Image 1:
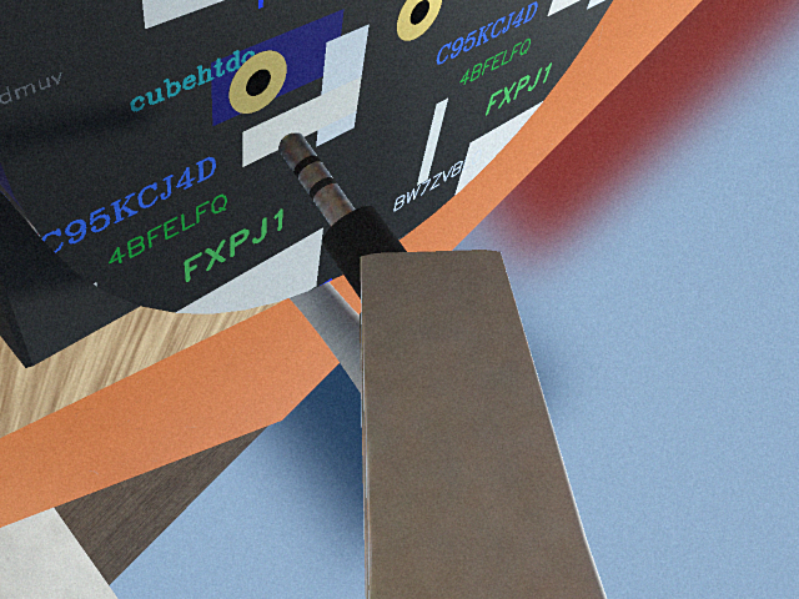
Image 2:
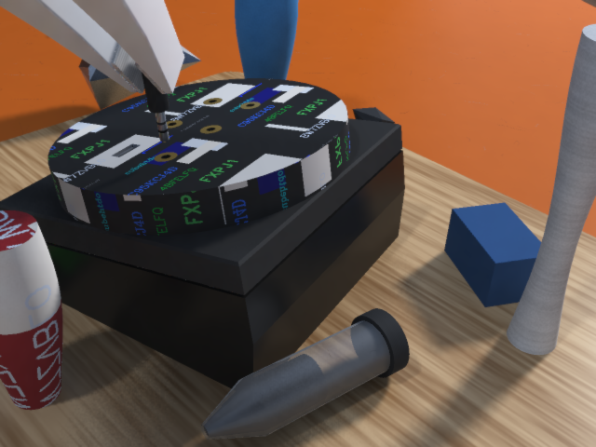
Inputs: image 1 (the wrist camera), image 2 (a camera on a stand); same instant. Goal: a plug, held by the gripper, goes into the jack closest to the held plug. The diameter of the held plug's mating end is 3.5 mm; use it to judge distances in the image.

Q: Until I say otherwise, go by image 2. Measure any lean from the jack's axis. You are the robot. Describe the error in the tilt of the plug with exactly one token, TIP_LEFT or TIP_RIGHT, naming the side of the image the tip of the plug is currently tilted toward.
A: TIP_LEFT
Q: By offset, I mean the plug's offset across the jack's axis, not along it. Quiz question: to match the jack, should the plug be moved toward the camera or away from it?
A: Away from it
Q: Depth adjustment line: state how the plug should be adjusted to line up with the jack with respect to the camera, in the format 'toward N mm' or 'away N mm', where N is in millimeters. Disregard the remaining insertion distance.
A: away 3.0 mm
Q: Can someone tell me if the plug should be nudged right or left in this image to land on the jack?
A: It should be nudged left.
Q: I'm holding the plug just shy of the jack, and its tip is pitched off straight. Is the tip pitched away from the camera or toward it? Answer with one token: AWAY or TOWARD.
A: AWAY
